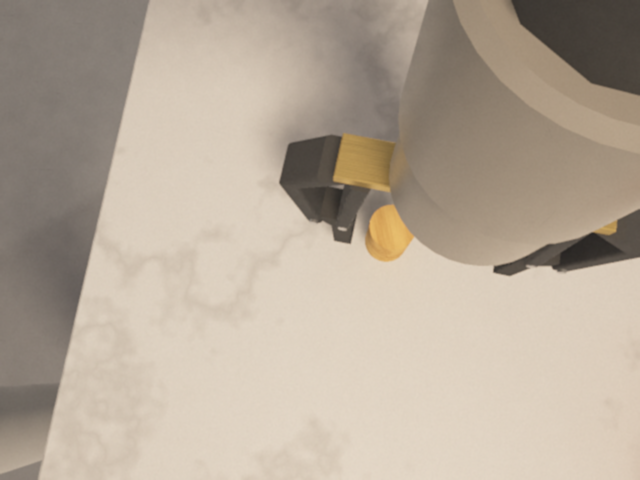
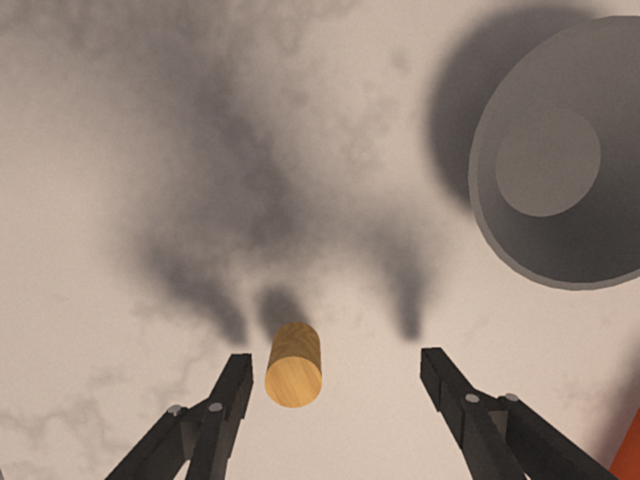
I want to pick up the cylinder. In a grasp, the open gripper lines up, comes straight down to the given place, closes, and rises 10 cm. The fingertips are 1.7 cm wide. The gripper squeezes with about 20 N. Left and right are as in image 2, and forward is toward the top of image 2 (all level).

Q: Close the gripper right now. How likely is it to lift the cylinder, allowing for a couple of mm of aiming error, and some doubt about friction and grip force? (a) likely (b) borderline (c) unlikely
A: a
